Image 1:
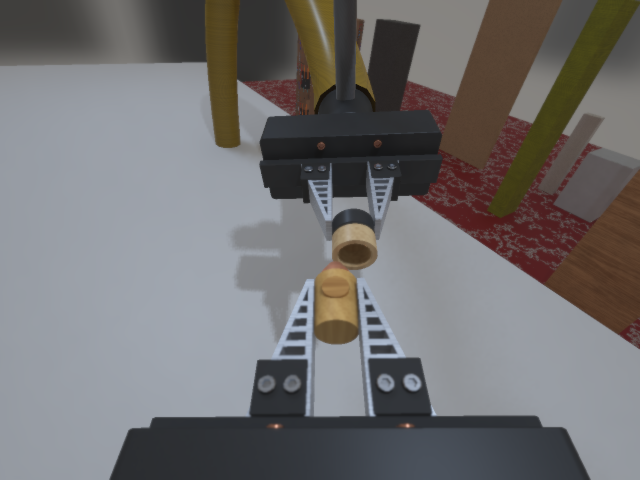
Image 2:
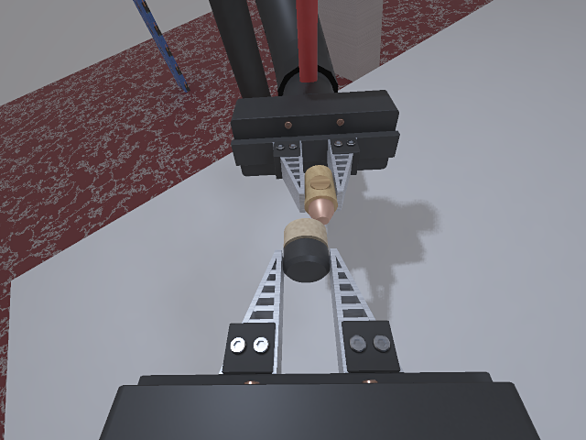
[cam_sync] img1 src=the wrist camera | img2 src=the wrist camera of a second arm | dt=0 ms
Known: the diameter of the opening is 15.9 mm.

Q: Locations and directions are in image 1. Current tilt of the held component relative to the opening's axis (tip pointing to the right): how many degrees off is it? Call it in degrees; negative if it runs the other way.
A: -0.4

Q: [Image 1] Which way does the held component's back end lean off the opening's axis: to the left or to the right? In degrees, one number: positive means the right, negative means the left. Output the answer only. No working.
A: 0.4

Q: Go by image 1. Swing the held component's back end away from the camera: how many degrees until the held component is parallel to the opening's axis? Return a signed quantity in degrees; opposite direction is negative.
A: 5.5

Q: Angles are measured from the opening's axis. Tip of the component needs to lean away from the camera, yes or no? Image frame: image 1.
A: No

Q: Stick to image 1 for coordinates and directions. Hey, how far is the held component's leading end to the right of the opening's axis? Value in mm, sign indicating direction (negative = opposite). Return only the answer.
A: -9.3

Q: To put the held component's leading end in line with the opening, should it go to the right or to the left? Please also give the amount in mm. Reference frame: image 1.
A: right, 9.3 mm
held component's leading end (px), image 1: (335, 266)
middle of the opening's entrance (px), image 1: (354, 255)
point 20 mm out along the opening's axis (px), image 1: (357, 290)
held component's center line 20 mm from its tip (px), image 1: (335, 301)
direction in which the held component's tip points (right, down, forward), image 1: [0.03, -0.65, 0.76]
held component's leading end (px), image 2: (322, 221)
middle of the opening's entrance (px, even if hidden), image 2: (305, 232)
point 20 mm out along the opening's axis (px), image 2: (304, 205)
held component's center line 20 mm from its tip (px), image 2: (319, 193)
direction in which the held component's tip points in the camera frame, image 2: [0.01, 0.79, -0.61]
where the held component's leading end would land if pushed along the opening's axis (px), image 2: (323, 231)
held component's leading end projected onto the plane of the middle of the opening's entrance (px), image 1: (335, 255)
